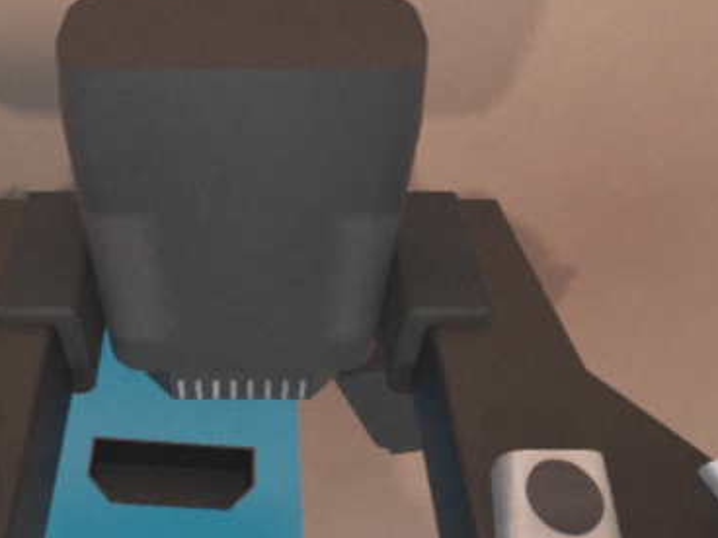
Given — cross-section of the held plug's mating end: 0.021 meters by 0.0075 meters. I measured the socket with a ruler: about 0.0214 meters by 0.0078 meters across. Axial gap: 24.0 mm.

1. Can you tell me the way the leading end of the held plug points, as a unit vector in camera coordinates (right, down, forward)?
[0.00, 0.74, 0.67]
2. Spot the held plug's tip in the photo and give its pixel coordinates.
(241, 369)
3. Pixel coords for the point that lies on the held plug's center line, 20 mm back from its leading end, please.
(241, 250)
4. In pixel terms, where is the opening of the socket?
(172, 473)
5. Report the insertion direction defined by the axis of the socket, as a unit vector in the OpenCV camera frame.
[-0.14, 0.68, 0.72]
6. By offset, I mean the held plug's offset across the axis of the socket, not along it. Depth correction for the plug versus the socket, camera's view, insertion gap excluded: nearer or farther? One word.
nearer
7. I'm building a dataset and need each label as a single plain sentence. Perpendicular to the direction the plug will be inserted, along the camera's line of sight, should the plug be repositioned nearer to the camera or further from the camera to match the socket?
It should be repositioned nearer to the camera.
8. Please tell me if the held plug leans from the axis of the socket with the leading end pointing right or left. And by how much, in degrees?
Right, 8.7 degrees
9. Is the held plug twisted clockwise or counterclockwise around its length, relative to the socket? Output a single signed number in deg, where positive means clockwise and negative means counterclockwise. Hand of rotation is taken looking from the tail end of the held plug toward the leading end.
-0.4
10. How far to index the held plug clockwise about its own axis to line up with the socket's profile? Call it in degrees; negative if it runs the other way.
0.4
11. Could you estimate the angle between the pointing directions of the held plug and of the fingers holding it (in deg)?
90.0 degrees
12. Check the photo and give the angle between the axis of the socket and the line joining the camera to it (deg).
20.5 degrees
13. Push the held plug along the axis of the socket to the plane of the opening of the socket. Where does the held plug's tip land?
(216, 455)
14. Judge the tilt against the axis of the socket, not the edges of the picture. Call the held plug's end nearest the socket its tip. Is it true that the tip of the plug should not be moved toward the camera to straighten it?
Yes
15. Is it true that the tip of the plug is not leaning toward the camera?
No
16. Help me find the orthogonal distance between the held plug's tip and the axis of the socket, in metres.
0.006 m
